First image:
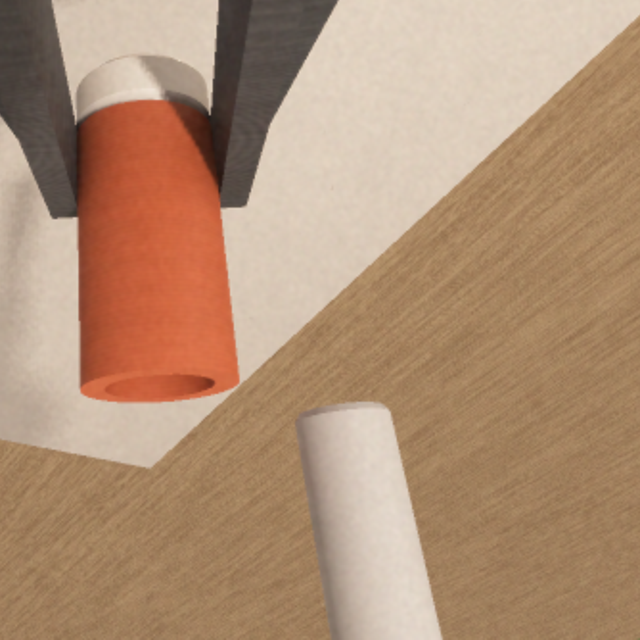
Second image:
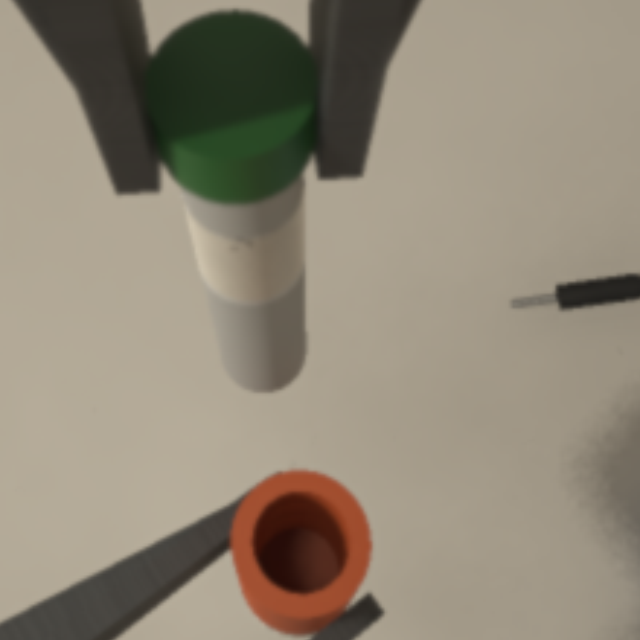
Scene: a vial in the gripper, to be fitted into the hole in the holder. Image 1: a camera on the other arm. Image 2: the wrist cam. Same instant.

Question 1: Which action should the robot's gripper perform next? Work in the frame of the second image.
Move the vial 5 mm right and 28 mm down in the image. Then guide it straight in.
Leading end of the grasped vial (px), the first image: (340, 411)
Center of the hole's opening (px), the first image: (159, 387)
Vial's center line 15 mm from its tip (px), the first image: (363, 526)
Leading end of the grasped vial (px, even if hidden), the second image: (263, 352)
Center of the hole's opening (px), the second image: (301, 541)
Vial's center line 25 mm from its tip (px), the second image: (256, 297)
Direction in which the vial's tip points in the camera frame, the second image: [0.06, 0.47, 0.88]
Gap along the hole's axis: 2 mm
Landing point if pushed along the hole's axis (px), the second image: (263, 357)
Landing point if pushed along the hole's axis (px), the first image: (337, 393)
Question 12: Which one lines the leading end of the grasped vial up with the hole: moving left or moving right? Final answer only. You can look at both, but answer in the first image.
Left
